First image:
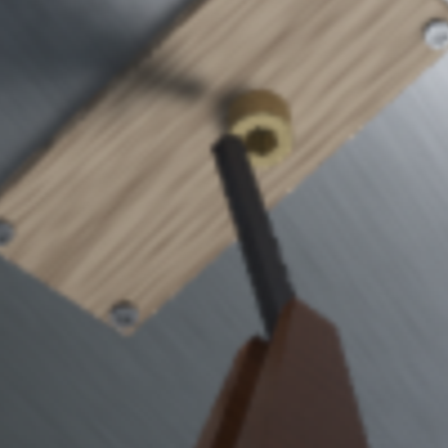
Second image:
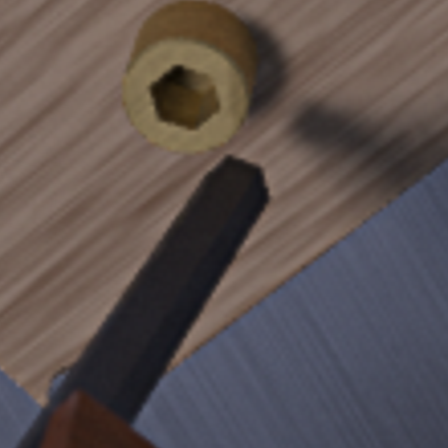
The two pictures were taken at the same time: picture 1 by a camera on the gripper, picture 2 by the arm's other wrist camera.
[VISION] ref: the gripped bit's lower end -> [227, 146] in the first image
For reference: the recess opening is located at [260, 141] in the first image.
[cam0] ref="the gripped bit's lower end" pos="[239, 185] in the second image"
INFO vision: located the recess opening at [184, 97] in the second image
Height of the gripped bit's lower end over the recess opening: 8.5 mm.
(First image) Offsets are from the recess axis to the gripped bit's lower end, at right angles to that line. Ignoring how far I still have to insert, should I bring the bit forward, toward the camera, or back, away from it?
I should bring it back.
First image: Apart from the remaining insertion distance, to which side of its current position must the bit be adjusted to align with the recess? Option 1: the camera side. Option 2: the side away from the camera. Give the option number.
2
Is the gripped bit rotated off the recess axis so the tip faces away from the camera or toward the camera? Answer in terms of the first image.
toward
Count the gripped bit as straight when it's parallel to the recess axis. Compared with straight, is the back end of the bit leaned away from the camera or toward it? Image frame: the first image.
Away from the camera
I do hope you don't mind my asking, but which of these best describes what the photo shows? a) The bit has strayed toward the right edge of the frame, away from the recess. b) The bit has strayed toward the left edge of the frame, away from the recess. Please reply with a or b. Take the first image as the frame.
b
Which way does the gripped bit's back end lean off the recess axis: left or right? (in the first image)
right
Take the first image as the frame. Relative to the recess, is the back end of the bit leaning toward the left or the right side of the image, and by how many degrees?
Toward the right side, 11 degrees
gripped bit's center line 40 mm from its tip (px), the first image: [273, 289]
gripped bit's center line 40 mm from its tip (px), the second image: [108, 384]
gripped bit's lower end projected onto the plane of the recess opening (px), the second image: [247, 143]
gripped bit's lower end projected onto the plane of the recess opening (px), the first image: [227, 123]
